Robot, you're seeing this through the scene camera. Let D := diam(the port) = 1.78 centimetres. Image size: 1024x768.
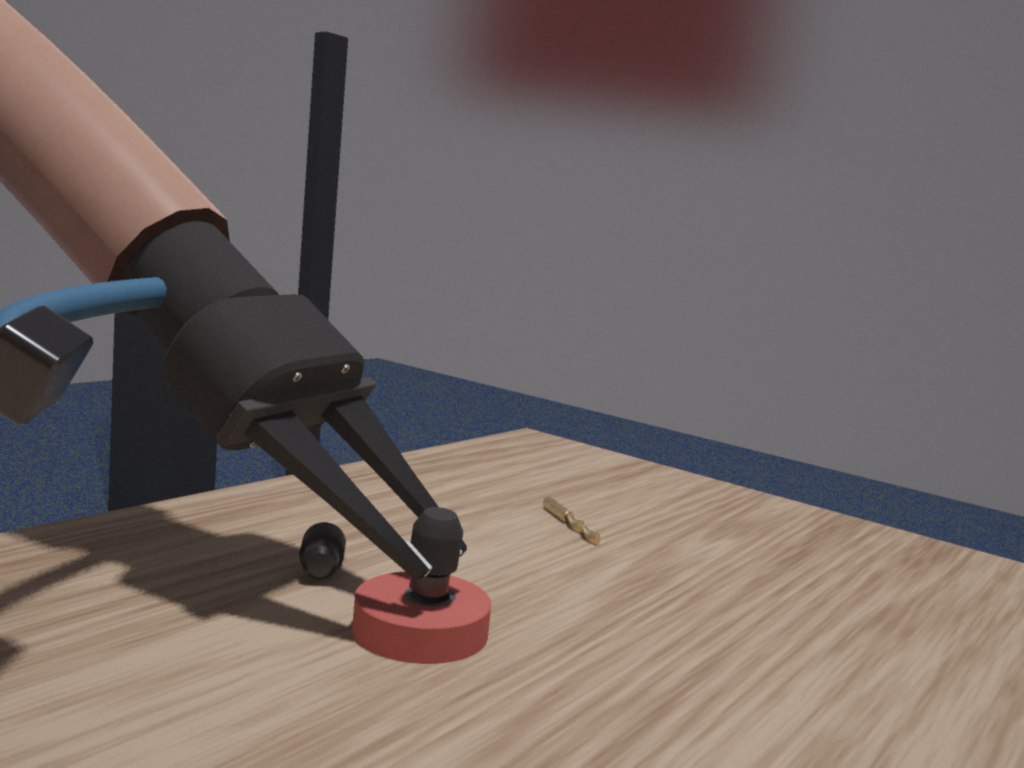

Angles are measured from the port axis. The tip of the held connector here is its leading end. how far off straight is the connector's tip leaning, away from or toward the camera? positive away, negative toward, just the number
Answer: +3°
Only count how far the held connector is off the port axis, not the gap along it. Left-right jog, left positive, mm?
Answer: -1.2 mm
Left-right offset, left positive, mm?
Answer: 1.2 mm
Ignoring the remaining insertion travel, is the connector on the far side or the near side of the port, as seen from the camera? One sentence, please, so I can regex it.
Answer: It is on the near side.
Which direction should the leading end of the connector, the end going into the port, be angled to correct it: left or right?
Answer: right
